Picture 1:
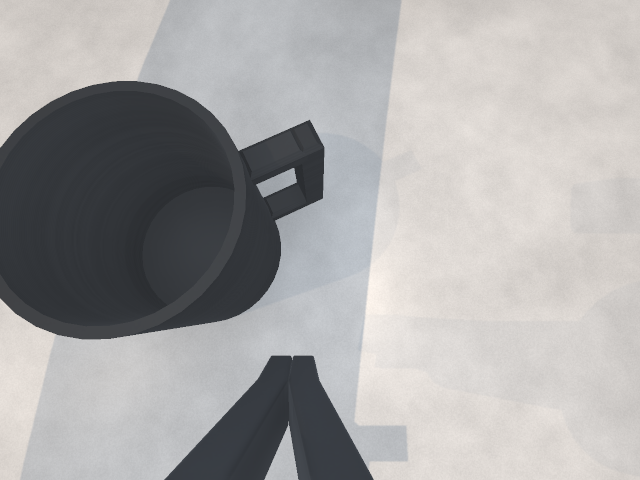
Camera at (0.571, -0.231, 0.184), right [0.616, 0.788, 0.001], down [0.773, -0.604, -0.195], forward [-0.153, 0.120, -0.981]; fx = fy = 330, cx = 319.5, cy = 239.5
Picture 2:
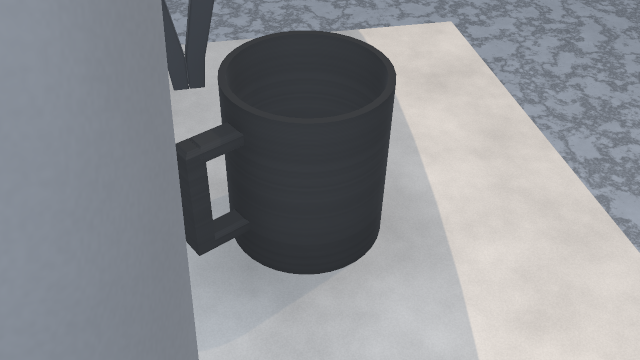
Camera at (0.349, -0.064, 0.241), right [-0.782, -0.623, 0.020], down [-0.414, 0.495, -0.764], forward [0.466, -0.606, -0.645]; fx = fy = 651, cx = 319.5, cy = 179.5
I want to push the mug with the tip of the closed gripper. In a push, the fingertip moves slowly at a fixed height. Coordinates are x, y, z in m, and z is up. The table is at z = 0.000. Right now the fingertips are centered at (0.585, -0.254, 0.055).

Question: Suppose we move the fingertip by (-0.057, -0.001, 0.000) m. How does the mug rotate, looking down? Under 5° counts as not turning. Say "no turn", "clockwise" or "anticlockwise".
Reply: no turn

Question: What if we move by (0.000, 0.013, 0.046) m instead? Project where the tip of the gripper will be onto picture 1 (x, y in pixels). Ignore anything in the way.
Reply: (319, 385)
